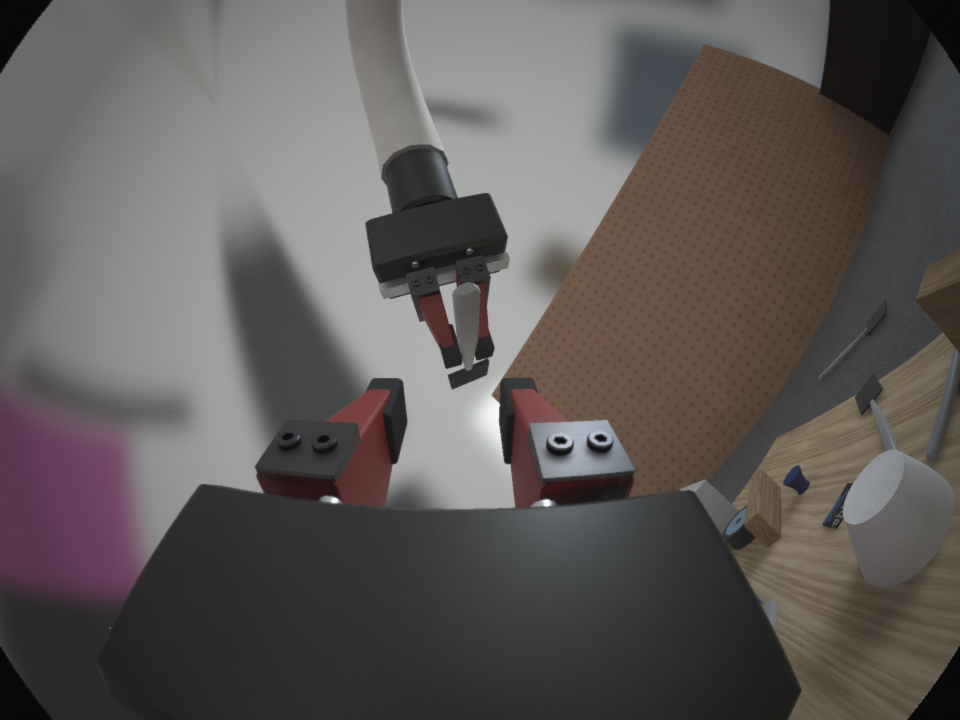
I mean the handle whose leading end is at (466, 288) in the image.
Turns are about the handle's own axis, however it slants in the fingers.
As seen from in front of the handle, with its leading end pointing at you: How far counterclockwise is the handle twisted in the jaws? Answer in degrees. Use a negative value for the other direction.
7

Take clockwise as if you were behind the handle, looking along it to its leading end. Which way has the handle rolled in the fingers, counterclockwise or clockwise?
clockwise

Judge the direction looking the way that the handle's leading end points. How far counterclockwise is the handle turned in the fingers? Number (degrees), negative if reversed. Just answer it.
-7

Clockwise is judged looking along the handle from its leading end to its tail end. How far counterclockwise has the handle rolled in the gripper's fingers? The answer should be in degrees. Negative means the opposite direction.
7
